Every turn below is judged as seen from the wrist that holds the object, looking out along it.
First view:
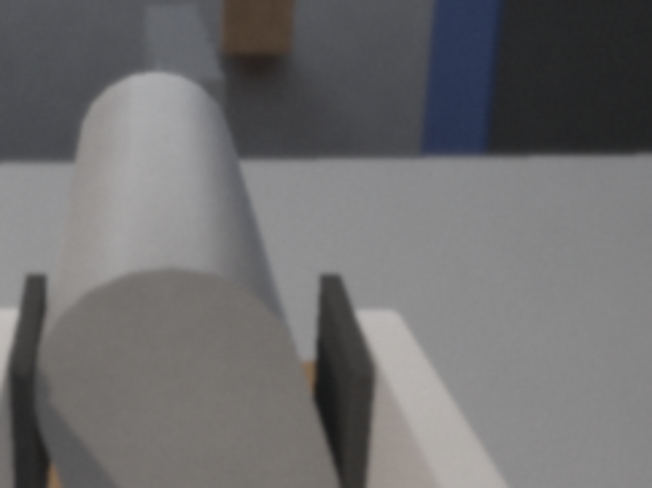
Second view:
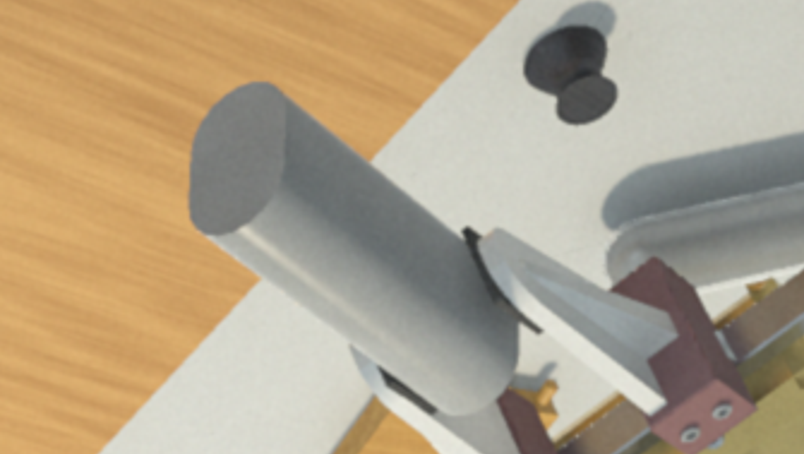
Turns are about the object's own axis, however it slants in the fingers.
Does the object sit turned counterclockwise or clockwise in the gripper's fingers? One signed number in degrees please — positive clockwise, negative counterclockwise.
-17.7
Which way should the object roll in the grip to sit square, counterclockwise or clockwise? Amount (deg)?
17.7 deg clockwise
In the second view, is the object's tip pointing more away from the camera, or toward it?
toward
